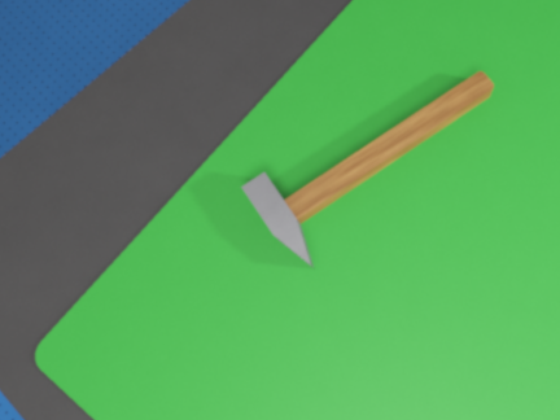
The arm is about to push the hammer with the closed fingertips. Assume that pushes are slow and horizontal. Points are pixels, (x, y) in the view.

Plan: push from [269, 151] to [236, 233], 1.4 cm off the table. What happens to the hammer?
It slides, and turns counterclockwise by about 55° (seen from above).
